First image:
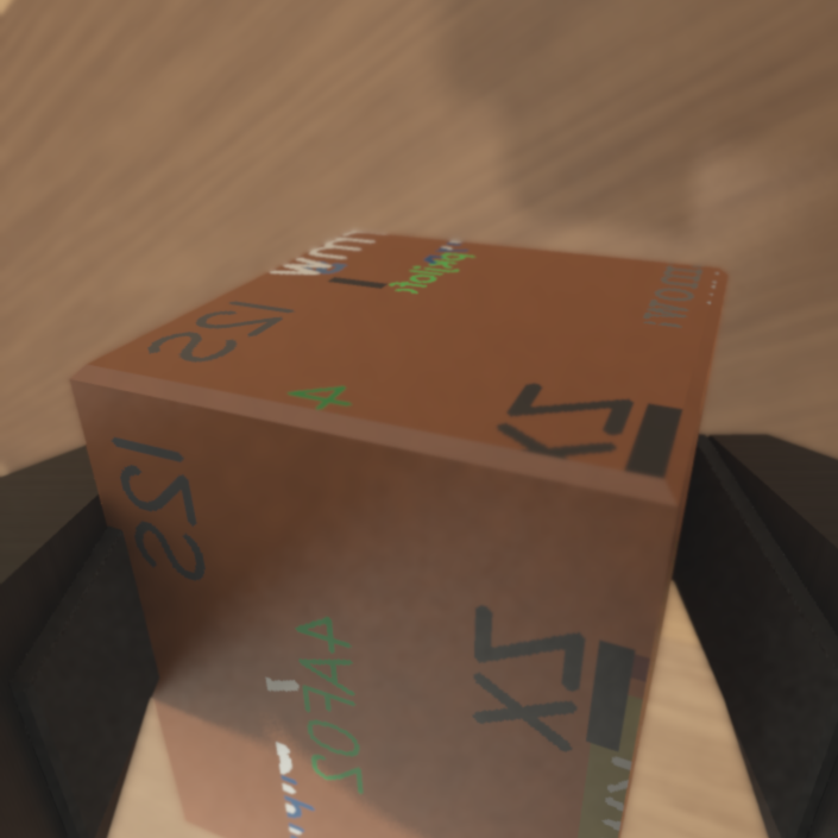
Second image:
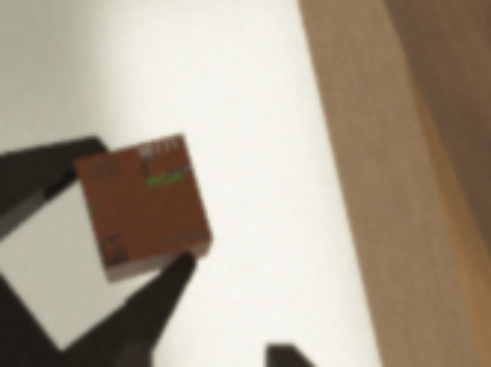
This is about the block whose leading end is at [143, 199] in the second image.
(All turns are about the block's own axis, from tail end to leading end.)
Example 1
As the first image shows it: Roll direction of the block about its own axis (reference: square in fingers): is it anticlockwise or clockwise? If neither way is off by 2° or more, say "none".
clockwise

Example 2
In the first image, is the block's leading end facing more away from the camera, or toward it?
toward

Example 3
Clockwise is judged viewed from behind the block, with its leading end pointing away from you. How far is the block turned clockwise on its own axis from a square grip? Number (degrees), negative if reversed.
-23

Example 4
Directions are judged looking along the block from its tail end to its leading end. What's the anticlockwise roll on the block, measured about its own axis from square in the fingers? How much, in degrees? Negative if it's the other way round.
23
